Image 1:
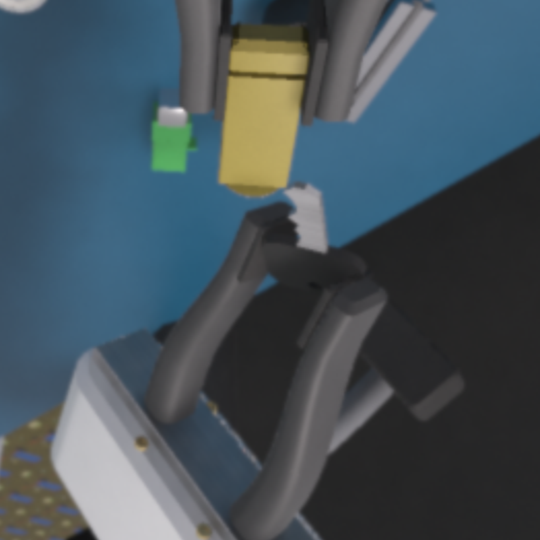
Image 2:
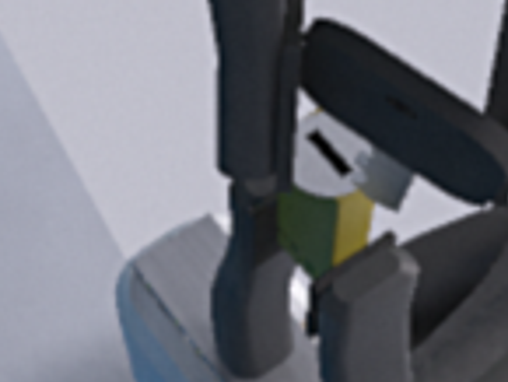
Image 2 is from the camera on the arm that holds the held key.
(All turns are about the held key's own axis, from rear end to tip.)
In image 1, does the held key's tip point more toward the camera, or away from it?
toward
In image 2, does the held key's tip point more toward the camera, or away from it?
away
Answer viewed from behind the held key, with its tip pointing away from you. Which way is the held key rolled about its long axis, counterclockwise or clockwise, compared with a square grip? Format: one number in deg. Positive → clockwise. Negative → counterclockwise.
+31
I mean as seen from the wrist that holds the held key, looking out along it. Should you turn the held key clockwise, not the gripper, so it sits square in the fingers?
no
